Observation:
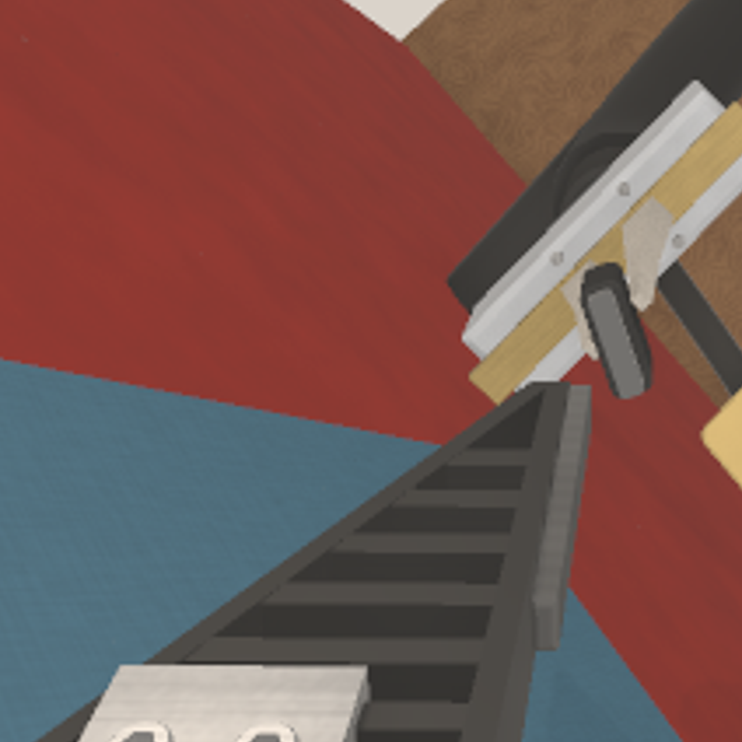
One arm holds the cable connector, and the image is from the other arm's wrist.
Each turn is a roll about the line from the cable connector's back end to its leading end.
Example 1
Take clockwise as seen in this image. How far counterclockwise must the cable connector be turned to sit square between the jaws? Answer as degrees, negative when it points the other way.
27
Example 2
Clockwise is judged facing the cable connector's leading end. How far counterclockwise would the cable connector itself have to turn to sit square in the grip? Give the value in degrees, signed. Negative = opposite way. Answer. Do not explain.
27
